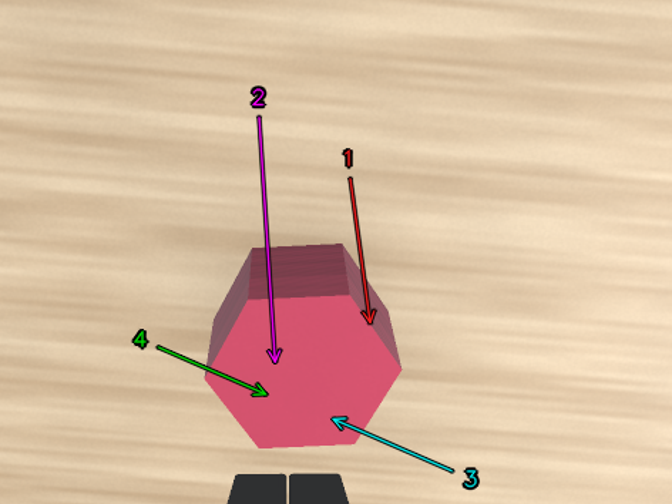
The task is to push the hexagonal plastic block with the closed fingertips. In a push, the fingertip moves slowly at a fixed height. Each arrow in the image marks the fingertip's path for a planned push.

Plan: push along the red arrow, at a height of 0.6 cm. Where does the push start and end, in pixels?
From (350, 178) to (370, 322)

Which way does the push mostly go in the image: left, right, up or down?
down

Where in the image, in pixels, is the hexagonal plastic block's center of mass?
(301, 342)

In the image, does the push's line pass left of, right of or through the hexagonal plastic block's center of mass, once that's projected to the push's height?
Right of it

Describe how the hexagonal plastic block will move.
It slides, and turns clockwise by about 40° (seen from above).
